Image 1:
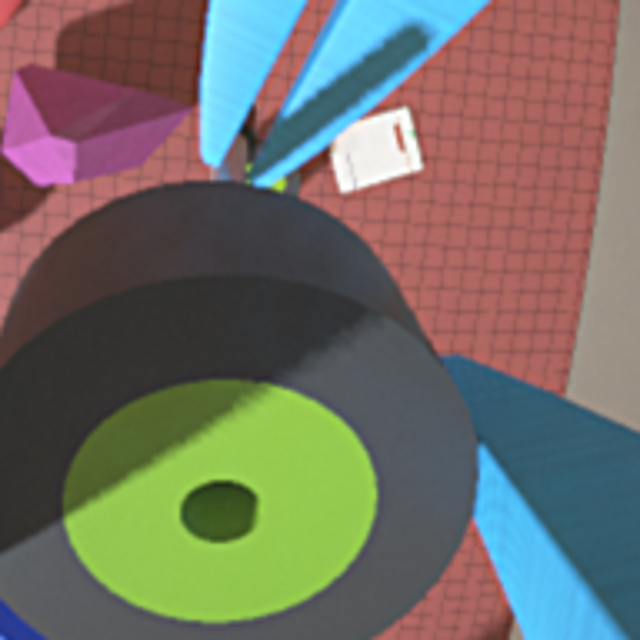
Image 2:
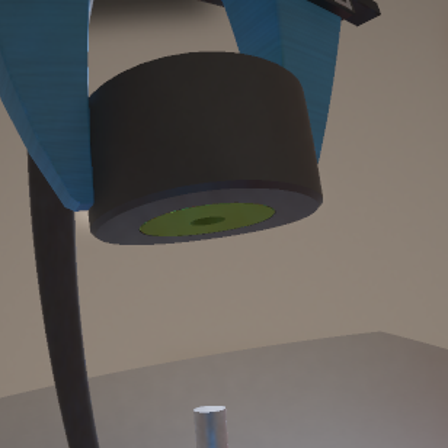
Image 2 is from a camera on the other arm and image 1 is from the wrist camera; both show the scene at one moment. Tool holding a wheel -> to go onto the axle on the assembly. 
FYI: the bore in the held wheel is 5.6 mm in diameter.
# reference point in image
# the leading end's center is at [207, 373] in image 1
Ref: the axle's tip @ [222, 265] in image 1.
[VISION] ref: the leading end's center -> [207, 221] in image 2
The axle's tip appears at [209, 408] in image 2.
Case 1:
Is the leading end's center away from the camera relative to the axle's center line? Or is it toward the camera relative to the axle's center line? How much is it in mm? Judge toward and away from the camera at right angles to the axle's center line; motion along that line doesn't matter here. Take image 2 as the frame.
2 mm toward

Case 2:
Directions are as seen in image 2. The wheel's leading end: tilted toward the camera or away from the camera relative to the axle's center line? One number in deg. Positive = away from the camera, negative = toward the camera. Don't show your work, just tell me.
2

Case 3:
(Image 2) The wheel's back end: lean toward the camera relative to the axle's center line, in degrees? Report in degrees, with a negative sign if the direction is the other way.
2

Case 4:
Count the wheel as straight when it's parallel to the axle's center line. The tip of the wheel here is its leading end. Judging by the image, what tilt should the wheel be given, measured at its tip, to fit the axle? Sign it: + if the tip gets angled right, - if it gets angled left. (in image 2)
-4°

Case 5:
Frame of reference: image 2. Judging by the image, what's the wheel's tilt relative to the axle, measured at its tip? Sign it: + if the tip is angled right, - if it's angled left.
4°

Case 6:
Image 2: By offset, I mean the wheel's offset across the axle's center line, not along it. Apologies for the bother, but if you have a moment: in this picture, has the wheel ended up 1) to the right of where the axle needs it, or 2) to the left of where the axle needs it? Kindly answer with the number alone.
1

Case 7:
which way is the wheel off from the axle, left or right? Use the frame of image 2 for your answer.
right
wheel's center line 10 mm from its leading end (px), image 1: [213, 435]
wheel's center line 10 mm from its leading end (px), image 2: [199, 163]
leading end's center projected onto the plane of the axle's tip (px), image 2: [219, 410]
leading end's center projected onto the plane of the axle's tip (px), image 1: [218, 245]
